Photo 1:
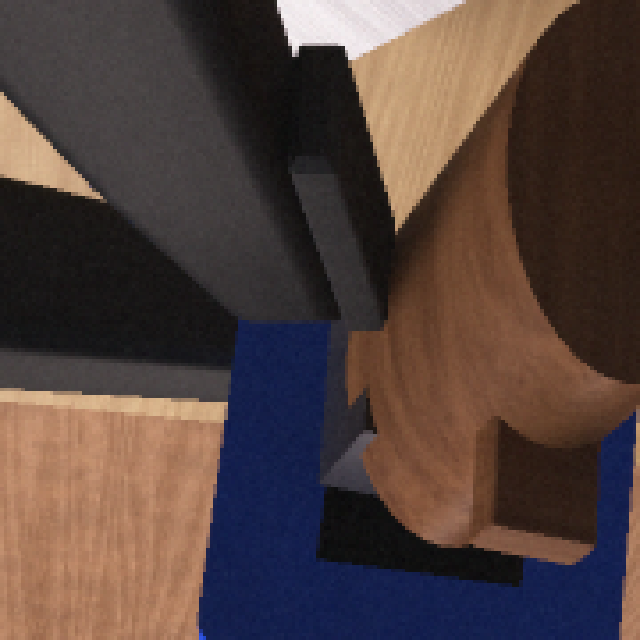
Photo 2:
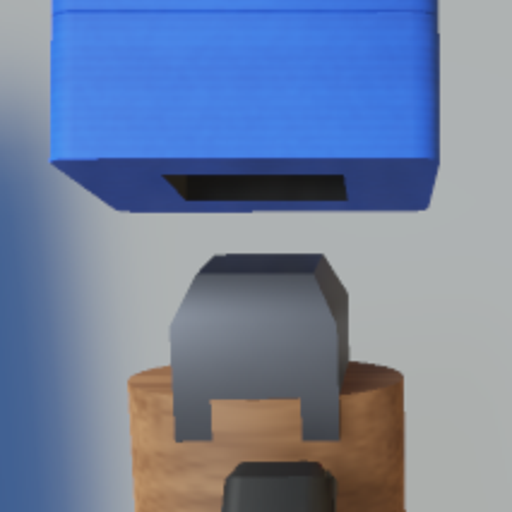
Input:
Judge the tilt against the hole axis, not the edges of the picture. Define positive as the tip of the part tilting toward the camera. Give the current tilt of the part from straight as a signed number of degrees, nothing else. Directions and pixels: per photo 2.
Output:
16

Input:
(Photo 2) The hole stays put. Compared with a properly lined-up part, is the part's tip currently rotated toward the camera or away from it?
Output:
The tip is rotated 16° toward the camera.

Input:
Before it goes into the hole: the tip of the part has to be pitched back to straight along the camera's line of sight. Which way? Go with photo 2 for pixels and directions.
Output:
Away from the lens

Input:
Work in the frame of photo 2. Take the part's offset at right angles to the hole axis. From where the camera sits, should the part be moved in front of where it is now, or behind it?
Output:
behind

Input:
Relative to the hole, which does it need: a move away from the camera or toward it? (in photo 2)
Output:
away

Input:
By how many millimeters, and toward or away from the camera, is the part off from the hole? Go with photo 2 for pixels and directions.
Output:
2.0 mm toward the camera.

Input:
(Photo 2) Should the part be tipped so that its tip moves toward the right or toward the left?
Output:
Its tip should move toward the right.

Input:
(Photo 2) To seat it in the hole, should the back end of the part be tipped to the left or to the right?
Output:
left

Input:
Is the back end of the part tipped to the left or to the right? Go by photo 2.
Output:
right
